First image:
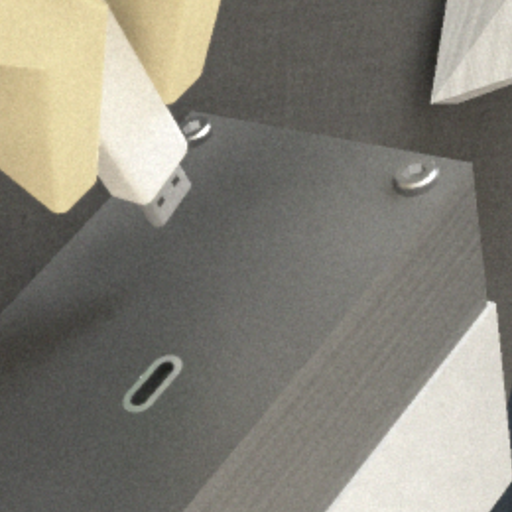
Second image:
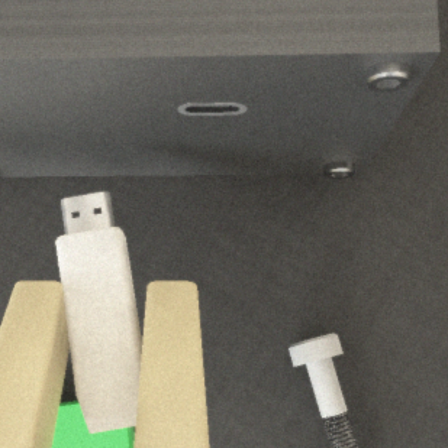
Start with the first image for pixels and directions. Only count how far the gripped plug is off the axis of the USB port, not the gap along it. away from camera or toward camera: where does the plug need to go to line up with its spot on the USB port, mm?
toward camera, 19 mm

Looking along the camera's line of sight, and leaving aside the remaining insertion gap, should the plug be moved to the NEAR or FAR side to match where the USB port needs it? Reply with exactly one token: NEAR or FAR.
NEAR

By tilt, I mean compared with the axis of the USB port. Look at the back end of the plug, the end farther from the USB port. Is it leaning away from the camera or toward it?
Toward it

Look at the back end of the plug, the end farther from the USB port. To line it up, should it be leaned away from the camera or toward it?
Away

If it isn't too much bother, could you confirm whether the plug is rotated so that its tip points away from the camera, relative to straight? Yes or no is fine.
Yes

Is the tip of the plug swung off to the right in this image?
Yes.

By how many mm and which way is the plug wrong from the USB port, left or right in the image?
13 mm right

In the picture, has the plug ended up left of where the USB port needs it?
No

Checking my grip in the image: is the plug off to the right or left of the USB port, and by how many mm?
Right, 13 mm
